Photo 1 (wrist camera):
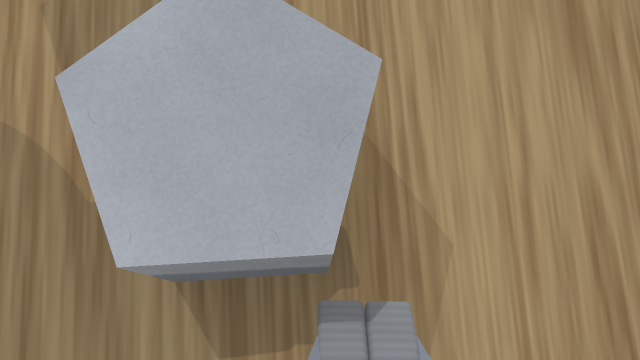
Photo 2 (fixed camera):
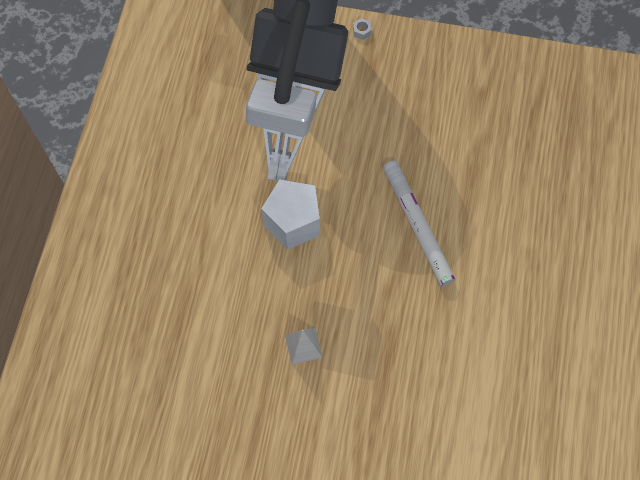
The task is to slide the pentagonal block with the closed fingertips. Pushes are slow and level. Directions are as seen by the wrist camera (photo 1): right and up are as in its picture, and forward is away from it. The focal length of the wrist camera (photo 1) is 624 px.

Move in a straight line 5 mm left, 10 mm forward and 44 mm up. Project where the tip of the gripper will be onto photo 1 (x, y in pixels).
(336, 108)

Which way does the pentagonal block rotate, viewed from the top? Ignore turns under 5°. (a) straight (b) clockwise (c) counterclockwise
c
